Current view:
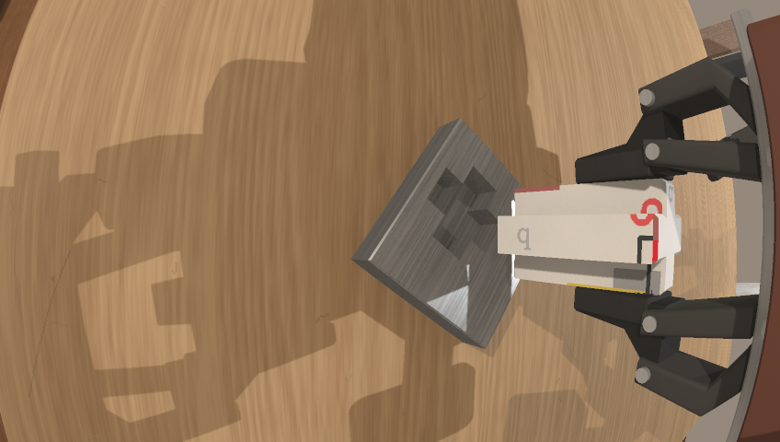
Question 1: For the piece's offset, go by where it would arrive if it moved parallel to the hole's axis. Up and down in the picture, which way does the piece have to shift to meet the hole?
Up

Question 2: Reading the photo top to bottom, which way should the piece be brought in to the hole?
Toward the top

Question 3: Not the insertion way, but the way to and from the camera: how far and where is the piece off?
12.7 mm too far from the camera

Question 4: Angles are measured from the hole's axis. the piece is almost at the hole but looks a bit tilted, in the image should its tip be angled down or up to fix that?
its tip should be angled down.

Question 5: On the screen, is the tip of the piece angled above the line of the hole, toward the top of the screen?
Yes

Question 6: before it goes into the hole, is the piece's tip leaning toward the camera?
yes
